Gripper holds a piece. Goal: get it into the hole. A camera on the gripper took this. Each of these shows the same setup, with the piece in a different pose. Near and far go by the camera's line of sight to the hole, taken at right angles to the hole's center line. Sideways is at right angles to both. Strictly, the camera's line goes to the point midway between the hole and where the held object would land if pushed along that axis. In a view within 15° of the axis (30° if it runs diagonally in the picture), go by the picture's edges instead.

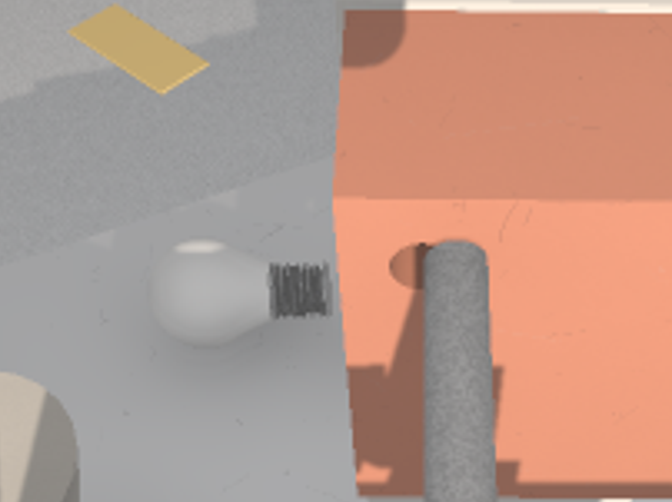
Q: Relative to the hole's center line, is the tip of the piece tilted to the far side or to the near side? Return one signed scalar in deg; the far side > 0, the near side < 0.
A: -4
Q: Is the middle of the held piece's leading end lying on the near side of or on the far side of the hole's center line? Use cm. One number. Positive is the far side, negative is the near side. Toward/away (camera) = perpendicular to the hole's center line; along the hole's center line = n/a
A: -0.1
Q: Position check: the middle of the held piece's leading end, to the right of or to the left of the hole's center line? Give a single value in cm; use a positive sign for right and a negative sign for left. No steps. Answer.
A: 0.4

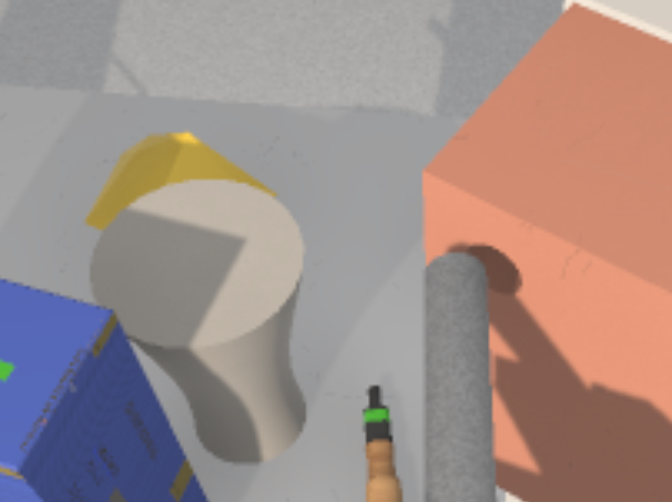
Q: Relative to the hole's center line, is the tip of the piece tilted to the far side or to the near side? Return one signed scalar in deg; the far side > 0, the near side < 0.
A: 19
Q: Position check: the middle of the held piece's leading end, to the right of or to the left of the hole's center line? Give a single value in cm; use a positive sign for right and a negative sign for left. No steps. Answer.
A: -0.3

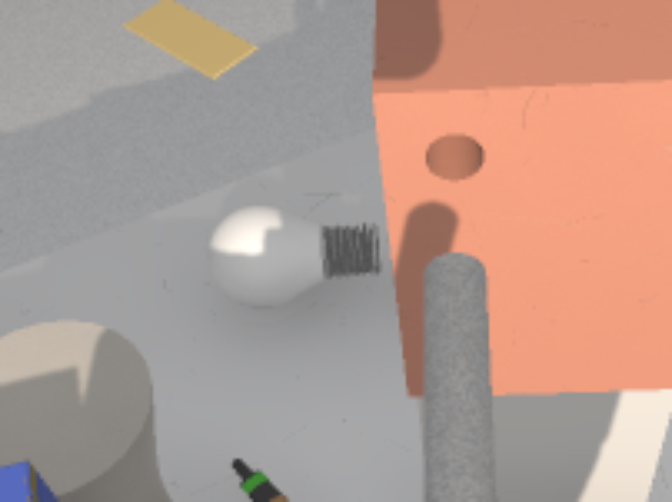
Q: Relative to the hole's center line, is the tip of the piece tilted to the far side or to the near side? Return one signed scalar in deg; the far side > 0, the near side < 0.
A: 0
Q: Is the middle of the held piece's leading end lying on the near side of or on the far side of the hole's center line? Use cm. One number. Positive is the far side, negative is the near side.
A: -0.3
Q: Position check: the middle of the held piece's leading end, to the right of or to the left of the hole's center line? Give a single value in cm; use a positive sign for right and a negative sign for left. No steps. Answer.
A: 0.0

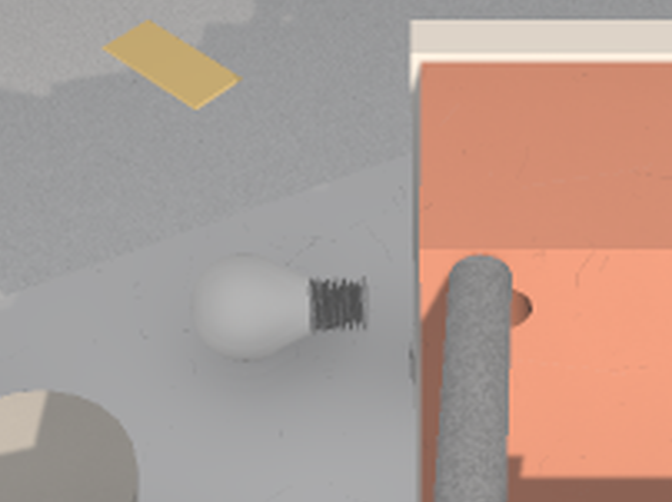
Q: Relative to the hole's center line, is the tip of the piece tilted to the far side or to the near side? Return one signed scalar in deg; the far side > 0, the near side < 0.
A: 1
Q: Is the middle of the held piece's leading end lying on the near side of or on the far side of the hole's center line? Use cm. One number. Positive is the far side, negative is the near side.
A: -0.6
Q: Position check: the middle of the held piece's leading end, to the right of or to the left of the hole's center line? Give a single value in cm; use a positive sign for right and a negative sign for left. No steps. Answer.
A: -0.2

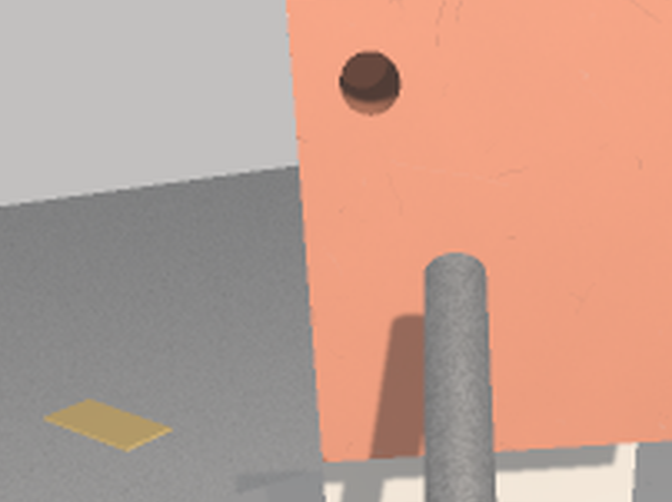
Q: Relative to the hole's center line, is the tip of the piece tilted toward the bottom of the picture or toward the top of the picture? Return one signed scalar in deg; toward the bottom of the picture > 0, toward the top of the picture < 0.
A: -31
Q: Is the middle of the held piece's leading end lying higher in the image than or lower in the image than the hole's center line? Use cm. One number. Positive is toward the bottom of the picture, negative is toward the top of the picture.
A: 1.8
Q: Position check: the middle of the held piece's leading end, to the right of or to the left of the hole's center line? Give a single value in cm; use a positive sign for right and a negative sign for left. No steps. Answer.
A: 0.8

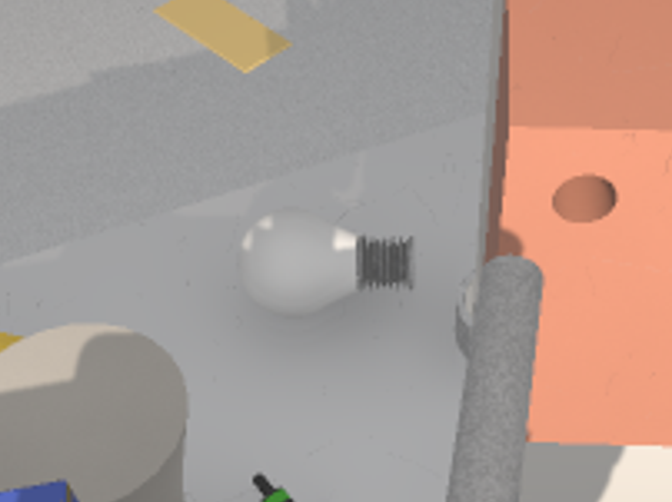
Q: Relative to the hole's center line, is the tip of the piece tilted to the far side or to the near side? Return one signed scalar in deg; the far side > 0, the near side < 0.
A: 1
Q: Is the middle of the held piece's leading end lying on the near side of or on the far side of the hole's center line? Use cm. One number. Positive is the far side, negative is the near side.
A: 0.1
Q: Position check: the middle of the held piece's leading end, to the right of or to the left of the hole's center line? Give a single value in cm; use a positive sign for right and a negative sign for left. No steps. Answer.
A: -0.8

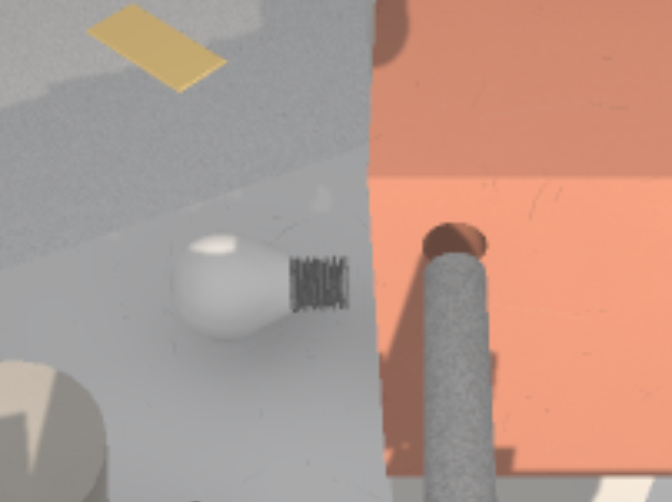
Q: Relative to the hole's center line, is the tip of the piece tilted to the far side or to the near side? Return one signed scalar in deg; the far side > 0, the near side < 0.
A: 0
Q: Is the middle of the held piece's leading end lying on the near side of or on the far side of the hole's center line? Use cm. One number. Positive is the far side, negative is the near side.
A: 0.0
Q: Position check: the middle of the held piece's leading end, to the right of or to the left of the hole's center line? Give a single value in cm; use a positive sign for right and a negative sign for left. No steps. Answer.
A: 0.0
